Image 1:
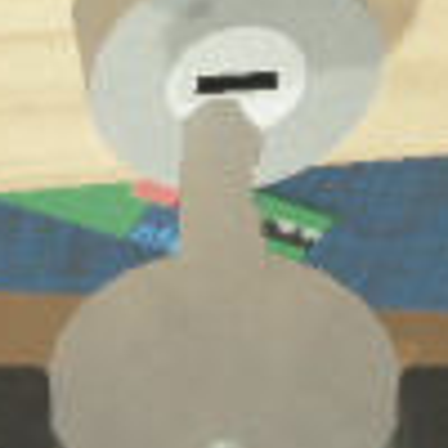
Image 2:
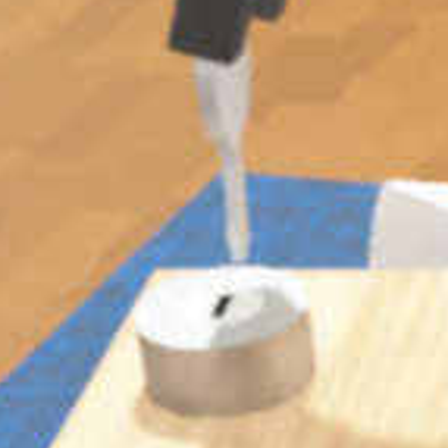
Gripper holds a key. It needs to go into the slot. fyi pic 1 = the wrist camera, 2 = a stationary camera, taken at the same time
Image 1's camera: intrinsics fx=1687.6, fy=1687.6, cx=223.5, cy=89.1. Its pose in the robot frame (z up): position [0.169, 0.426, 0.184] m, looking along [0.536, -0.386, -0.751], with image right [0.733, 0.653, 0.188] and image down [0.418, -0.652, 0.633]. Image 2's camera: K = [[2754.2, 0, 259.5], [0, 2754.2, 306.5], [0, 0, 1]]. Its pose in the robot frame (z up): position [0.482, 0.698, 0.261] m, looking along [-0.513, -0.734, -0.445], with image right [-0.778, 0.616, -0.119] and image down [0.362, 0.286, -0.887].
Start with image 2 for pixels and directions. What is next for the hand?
Tilt the key's rear end 3° left and 11° toward the camera, pivoting on its tip. Turn it 3° clockwise, as seen from its rear end. Shift the key 4 mm left and 2 mm toward the camera. Then push it straight in.
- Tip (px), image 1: (223, 105)
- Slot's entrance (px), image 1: (237, 82)
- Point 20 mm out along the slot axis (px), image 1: (281, 226)
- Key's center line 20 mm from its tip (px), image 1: (223, 262)
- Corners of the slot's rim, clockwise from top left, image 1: (196, 76), (278, 70), (277, 88), (195, 94)
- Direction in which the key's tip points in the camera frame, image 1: [0.00, -0.64, 0.77]
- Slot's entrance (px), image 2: (221, 306)
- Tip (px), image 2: (239, 260)
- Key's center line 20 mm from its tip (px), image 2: (229, 140)
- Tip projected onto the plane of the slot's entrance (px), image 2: (245, 298)
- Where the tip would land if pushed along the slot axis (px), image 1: (210, 58)
